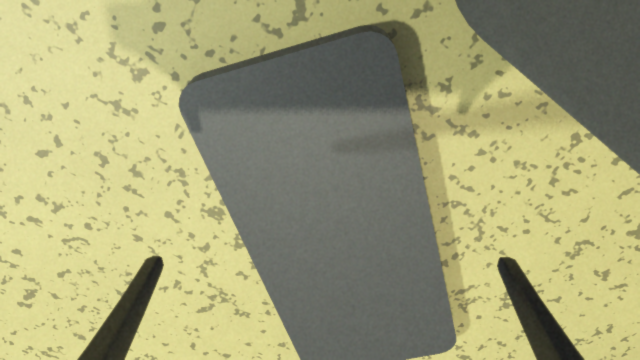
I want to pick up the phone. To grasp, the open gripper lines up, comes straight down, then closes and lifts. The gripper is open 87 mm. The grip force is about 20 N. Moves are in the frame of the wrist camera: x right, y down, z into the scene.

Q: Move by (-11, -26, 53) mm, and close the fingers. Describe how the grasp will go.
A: A finger hits the phone on the way in.
